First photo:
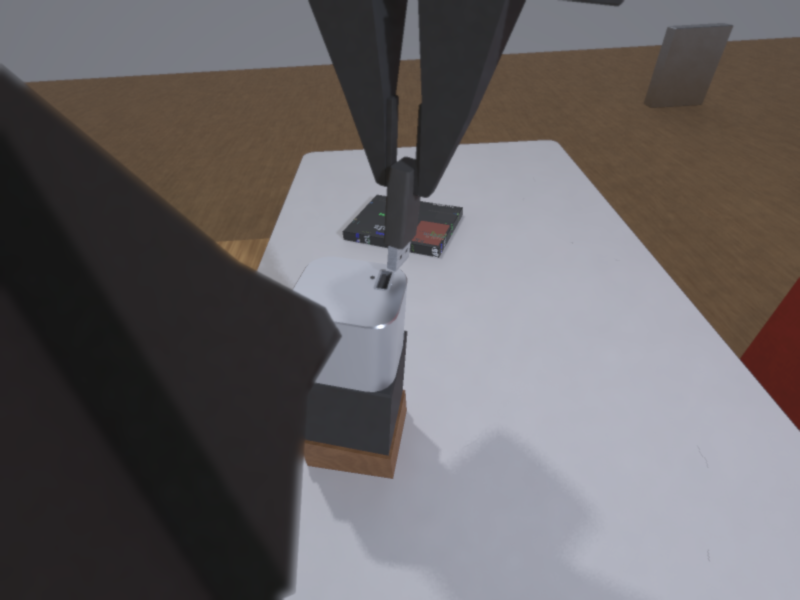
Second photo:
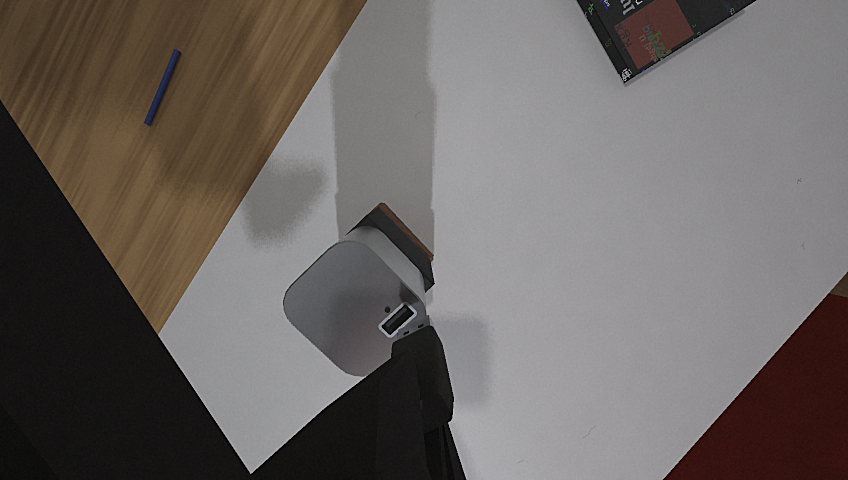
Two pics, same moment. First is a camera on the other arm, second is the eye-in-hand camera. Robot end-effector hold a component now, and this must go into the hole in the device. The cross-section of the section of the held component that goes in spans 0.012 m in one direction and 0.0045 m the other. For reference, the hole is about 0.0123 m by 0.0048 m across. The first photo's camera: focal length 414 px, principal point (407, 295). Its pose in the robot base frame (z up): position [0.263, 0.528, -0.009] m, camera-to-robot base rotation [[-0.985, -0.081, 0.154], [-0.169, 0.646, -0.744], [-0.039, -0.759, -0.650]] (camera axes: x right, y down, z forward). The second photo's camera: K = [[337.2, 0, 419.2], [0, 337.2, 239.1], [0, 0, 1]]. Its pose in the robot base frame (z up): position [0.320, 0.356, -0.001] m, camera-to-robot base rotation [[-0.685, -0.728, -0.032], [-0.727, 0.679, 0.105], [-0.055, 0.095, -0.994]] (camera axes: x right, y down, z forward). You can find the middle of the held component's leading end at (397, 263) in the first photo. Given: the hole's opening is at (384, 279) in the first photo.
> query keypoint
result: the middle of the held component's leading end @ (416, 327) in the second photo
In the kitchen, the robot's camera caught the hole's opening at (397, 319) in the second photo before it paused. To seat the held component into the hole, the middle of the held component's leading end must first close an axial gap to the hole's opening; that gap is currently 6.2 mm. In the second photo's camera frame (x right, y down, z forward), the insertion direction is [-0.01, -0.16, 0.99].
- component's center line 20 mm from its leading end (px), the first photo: (401, 222)
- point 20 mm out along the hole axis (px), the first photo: (385, 240)
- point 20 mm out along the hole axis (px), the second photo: (394, 346)
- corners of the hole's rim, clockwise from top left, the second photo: (380, 326), (405, 304), (414, 313), (390, 335)
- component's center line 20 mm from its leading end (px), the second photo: (418, 358)
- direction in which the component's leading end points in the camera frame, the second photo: [-0.04, -0.18, 0.98]
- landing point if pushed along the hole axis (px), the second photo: (416, 320)
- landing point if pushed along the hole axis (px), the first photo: (397, 274)
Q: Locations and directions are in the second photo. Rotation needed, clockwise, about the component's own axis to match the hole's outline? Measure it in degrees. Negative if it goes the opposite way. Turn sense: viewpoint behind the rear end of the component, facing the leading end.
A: -17
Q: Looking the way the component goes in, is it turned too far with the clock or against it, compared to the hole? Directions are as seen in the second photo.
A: With it
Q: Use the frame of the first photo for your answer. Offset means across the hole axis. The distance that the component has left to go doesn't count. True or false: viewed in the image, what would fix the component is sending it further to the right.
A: False
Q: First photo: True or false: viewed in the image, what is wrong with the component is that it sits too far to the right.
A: True
